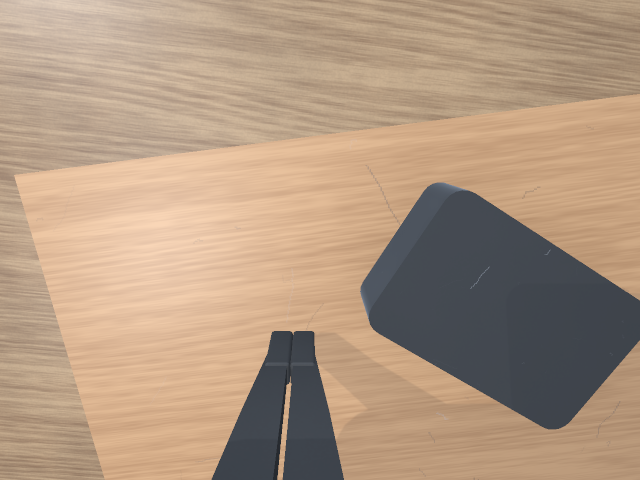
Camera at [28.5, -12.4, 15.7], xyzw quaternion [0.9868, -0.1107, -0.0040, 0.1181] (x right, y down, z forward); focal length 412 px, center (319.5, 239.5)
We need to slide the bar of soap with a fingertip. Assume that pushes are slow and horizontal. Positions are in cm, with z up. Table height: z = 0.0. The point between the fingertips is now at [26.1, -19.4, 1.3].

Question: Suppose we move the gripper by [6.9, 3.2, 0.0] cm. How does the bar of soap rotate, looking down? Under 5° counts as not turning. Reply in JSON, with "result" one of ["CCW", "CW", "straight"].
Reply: {"result": "CW"}

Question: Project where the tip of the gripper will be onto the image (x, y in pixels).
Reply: [460, 220]

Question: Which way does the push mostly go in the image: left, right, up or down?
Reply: right

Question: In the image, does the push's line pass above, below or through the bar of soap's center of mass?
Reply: Above it
